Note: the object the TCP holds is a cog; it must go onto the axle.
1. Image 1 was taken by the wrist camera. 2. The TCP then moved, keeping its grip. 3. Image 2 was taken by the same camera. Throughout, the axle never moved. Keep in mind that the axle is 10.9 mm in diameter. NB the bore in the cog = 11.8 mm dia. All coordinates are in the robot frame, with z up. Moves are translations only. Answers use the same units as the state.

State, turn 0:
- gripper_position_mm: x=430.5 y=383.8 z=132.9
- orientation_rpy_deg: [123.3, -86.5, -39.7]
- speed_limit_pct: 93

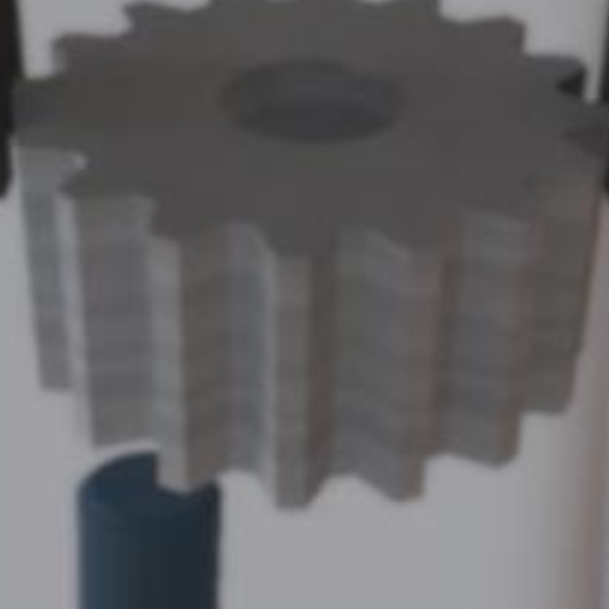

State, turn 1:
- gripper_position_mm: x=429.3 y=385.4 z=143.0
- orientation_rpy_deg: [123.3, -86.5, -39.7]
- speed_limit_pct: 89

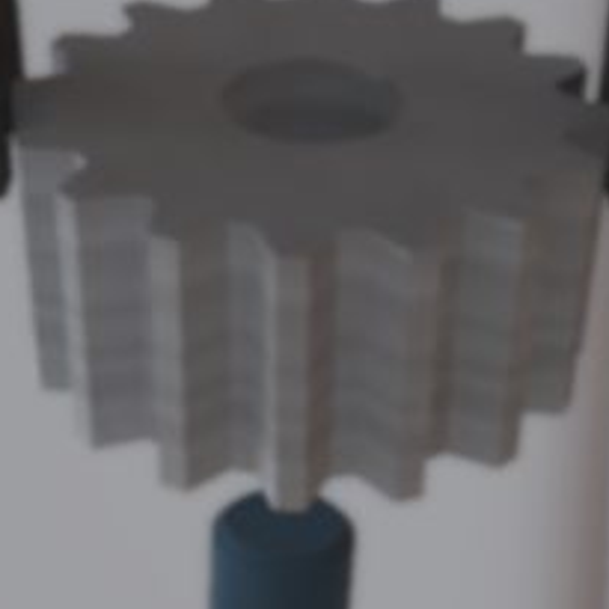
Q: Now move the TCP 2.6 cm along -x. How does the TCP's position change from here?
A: x=-26.0 y=0.0 z=0.0

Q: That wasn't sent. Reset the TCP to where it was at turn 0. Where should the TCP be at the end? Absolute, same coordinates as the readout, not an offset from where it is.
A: x=430.5 y=383.8 z=132.9
